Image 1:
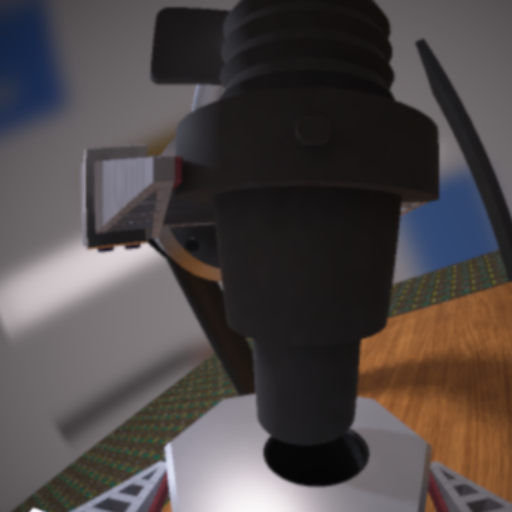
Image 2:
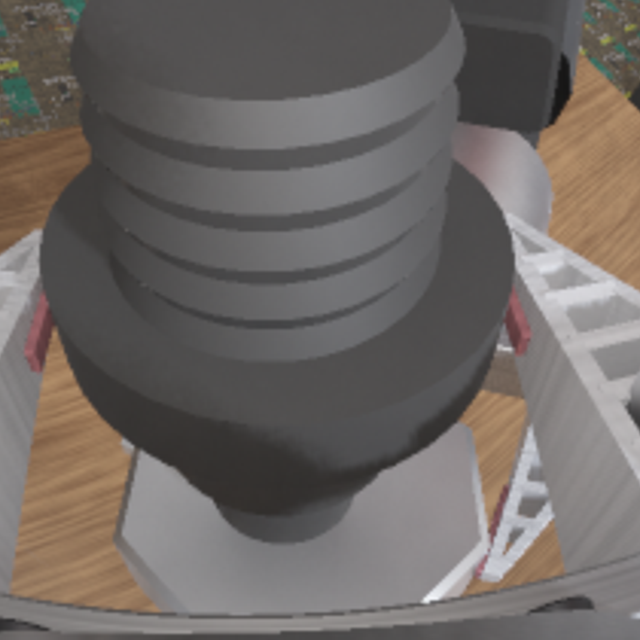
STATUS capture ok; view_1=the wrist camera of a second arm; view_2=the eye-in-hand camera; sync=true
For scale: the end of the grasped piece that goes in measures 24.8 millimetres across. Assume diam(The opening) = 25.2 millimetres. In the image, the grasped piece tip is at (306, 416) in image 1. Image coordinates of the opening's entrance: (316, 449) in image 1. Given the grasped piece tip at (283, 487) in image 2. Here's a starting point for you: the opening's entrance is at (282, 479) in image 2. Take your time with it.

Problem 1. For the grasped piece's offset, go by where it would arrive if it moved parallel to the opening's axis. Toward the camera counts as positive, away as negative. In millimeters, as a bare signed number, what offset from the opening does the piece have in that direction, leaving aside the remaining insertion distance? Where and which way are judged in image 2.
5.4
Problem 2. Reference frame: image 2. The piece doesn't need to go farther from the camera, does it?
Yes, it does.
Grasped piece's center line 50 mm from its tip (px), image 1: (307, 210)
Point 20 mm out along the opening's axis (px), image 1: (318, 381)
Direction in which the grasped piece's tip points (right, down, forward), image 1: [0.00, 0.96, 0.27]
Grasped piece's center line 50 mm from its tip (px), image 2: (277, 324)
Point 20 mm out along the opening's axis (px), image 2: (280, 430)
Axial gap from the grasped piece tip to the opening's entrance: 7.3 mm
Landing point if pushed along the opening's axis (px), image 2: (284, 503)
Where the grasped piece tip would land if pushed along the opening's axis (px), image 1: (305, 439)
